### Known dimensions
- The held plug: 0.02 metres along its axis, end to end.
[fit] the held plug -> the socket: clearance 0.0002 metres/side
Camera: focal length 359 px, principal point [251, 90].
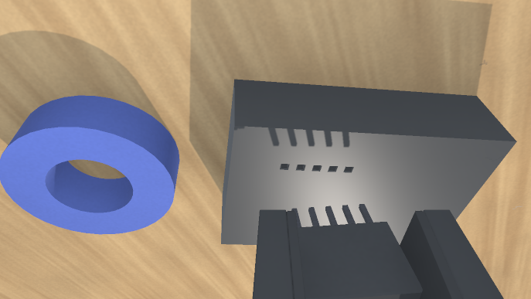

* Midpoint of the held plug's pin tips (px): [328, 208]
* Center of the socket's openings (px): [316, 168]
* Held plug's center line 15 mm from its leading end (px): [352, 274]
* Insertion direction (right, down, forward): [-0.04, -0.60, 0.80]
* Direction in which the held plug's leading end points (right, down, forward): [-0.08, -0.45, 0.89]
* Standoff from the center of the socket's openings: 7.2 mm
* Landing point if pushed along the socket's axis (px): [321, 179]
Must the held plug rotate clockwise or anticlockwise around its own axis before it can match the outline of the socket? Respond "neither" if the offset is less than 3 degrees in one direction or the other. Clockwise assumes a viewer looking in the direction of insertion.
Clockwise
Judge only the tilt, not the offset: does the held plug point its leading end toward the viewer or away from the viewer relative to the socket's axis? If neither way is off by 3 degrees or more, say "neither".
Away
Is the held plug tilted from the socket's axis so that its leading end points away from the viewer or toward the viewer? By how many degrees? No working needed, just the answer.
Away, 9 degrees
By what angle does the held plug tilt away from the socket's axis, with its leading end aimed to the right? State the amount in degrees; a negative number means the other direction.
-5
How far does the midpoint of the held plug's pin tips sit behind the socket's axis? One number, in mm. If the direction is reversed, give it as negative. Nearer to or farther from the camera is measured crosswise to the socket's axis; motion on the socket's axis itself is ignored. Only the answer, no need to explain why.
+4.1
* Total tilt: 10 degrees
